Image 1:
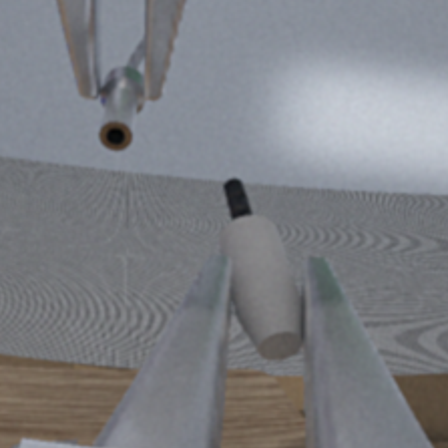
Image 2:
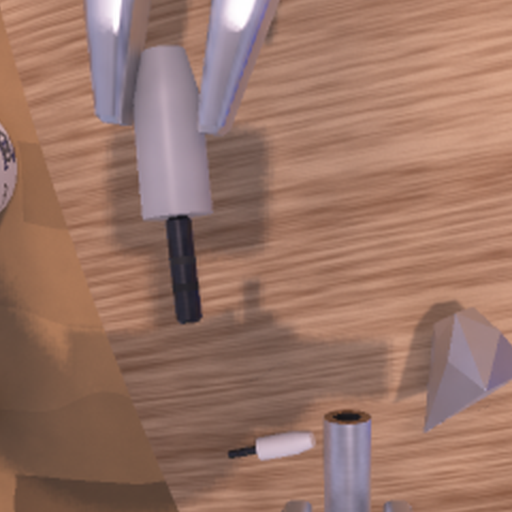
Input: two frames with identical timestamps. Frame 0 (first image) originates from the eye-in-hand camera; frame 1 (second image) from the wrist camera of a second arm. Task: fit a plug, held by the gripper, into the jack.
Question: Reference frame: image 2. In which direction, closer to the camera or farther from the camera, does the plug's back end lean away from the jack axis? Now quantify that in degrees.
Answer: 7 degrees farther
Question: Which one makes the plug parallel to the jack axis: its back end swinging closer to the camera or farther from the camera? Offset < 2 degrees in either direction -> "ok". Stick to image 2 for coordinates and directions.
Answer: closer
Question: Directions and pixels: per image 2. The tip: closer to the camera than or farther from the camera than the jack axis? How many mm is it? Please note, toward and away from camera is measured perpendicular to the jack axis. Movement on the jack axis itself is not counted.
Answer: 4.8 mm farther
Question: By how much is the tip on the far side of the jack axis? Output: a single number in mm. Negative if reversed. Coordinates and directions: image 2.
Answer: 4.8
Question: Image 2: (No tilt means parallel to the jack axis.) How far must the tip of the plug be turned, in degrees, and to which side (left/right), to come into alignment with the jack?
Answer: 6 degrees, left
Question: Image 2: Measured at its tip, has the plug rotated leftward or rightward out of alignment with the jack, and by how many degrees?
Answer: Rightward, 6°
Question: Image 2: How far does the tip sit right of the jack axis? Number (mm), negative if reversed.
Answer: -20.2
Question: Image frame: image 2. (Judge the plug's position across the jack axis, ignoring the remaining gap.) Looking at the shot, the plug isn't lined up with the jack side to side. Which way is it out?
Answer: Left
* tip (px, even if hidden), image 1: (232, 184)
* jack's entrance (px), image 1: (115, 136)
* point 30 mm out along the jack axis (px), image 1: (99, 230)
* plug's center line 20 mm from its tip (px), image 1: (256, 264)
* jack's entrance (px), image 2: (347, 417)
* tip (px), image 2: (189, 322)
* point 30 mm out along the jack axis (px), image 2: (347, 182)
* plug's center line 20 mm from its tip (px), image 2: (173, 171)
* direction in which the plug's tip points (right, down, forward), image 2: [0.12, 0.99, -0.07]
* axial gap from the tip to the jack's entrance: 11.7 mm
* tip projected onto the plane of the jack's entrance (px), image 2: (192, 408)
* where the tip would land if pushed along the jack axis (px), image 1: (229, 151)
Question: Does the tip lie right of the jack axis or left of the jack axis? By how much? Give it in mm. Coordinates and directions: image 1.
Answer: 20.7 mm right
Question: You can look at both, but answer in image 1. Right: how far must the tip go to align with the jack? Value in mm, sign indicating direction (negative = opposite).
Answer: -20.7
